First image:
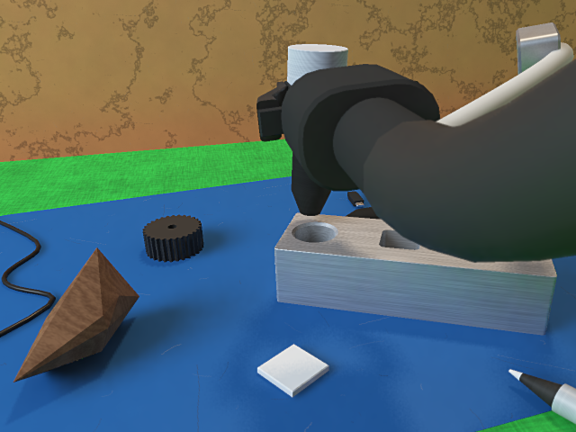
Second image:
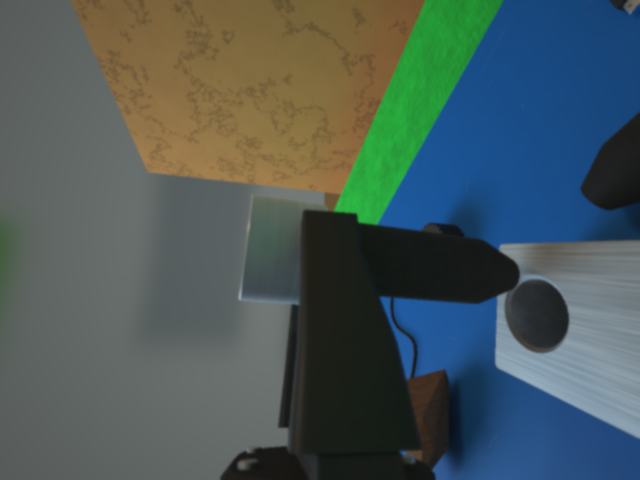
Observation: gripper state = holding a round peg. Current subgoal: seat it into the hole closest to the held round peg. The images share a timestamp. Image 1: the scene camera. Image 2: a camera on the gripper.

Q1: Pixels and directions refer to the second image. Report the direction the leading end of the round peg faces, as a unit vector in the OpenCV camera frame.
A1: [0.96, 0.12, 0.23]
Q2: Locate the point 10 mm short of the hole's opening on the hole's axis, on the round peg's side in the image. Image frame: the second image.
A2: [514, 311]
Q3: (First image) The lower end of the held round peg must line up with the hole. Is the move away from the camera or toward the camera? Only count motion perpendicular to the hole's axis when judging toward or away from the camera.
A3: toward
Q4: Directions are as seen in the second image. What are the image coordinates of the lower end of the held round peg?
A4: [505, 274]
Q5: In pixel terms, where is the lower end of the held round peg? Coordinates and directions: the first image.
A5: [310, 211]
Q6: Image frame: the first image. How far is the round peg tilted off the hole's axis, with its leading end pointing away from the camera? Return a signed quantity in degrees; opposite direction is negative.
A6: -0.8
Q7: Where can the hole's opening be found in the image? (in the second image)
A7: [533, 312]
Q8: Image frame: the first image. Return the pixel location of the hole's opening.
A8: [314, 231]
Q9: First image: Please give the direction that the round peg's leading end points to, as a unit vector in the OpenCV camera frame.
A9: [-0.03, 0.91, 0.40]
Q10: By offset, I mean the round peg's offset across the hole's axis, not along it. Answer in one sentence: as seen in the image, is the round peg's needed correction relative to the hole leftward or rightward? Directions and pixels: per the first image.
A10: Its needed correction is rightward.
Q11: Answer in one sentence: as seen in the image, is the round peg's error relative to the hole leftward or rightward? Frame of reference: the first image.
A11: Its error is leftward.
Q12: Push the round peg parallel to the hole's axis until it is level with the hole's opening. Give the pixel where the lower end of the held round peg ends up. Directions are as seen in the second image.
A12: [521, 275]
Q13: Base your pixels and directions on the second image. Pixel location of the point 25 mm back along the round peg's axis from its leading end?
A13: [461, 269]
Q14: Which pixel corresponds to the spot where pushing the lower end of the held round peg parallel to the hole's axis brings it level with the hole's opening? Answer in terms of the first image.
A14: [310, 221]
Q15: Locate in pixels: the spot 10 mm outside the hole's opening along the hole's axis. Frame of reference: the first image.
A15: [314, 220]
